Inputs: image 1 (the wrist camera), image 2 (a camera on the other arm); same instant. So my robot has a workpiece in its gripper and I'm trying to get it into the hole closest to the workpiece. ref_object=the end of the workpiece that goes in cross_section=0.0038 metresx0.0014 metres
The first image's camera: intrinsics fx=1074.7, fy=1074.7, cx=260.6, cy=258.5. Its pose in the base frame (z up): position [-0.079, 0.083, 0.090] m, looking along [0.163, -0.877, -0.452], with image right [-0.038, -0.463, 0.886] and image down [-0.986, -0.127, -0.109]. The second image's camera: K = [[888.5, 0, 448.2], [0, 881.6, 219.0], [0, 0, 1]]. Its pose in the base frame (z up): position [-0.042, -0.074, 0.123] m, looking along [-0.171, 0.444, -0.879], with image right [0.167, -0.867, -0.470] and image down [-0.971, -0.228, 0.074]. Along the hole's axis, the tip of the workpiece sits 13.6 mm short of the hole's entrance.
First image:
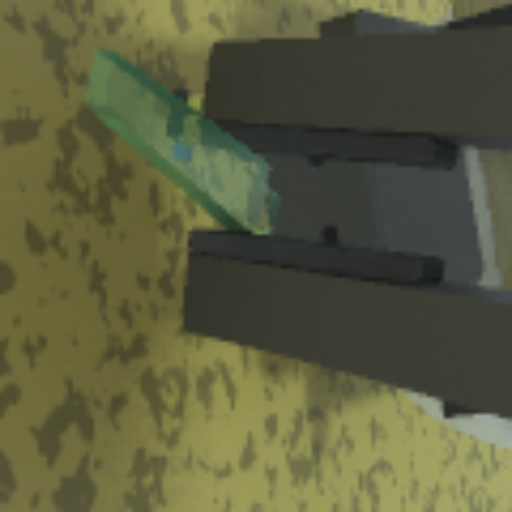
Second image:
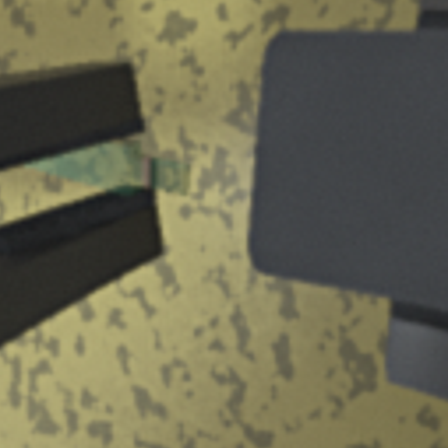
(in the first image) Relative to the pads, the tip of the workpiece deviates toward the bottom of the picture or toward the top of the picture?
Down
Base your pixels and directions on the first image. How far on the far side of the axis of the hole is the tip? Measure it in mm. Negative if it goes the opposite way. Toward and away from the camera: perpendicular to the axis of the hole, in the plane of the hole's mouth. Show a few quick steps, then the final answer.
The first image: tip at (269, 214), hole at (330, 245)
The second image: tip at (186, 180), hole at (282, 214)
Let g be the gap along the axis, d the offset away from the first image's camera, and s the offset downward in the first image
s ≈ -2.7 mm
In the first image it looks 5.5 mm out along the axis: 0.44 g + 0.9 d + 0.03 s = 5.5
In the second image it looks 11.2 mm out along the axis: 0.76 g - 0.62 d - 0.21 s = 11.2
Solving: g = 13.6 mm, d = -0.5 mm
Final answer: -0.5
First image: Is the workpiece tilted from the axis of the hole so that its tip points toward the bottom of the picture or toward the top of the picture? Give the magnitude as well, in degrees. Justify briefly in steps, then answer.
Tip at (269, 214)
30 mm back along its center line: (157, 123)
If it were straight, that would be at (48, 197)
The difference has a component of 76.7 px toward the top of the picture
At about 15.48 px/mm, that's 76.7 / 15.48 = 5.0 mm
Its back end leans asin(5.0 / 30) = 10° that way, so its tip points toward the bottom of the picture
Final answer: Down, 10°
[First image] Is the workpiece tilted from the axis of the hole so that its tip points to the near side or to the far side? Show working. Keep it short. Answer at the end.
Tip at (269, 214)
30 mm back along its center line: (157, 123)
If it were straight, that would be at (48, 197)
The difference has a component of 92.1 px to the near side
At about 12.27 px/mm, that's 92.1 / 12.27 = 7.5 mm
Its back end leans asin(7.5 / 30) = 14° that way, so its tip points to the far side
Final answer: Far side
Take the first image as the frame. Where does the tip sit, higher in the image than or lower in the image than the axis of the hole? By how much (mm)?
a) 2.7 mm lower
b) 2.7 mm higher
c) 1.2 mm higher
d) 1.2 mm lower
b
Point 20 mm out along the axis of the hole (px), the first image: (227, 242)
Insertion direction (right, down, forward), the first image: [0.49, 0.00, 0.87]
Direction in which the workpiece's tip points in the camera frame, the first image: [0.25, 0.15, 0.96]
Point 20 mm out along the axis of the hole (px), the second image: (153, 196)
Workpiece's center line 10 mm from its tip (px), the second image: (111, 163)
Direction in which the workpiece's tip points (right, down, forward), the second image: [0.95, 0.21, -0.23]
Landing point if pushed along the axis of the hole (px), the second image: (277, 191)
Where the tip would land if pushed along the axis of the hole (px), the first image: (335, 219)
